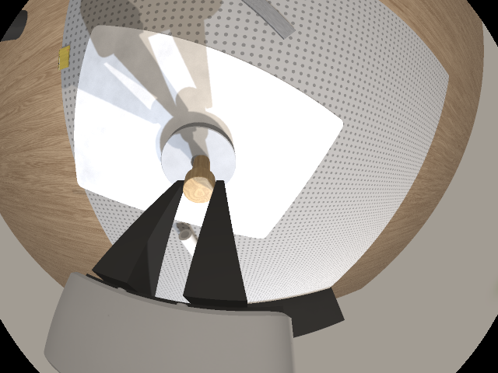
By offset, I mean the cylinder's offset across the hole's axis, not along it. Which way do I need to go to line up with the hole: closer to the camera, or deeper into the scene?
Deeper into the scene.
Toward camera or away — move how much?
2.7 mm away from the camera.
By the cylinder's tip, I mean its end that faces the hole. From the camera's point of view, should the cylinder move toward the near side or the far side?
Toward the far side.
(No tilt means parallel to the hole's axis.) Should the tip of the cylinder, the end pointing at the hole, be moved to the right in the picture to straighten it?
Yes
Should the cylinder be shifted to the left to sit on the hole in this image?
Yes
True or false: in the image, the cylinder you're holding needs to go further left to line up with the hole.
True
